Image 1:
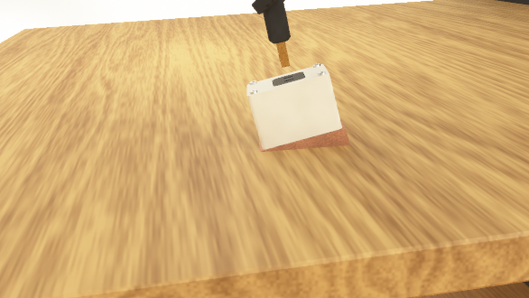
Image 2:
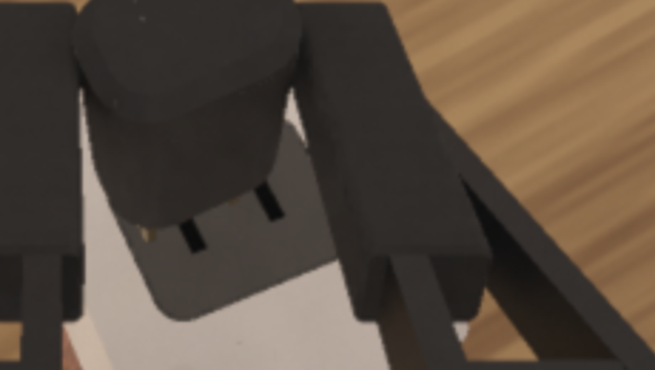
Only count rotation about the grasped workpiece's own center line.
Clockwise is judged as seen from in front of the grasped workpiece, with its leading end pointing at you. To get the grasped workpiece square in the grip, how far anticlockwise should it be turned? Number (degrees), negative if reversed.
24
